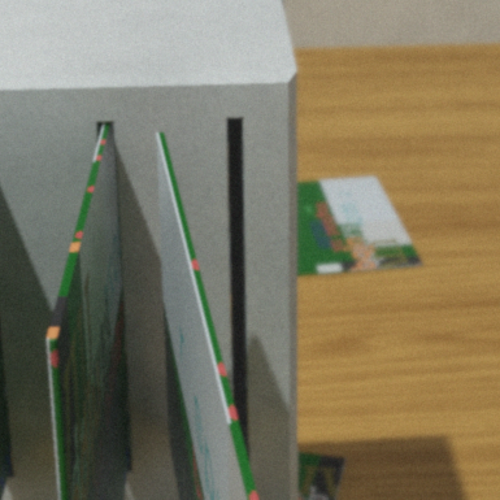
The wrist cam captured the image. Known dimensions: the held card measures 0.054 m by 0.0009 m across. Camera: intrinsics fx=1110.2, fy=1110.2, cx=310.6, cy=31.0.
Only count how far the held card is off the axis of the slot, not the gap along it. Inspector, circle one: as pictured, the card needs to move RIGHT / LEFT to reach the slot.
Right
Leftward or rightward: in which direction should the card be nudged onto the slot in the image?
Rightward
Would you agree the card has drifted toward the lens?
Yes
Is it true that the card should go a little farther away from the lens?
Yes
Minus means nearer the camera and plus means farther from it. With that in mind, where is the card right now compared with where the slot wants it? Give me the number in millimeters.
-4.3 mm
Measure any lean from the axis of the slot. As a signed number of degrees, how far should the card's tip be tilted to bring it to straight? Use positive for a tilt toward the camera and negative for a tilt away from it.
-12°
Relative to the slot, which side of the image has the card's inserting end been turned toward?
Left
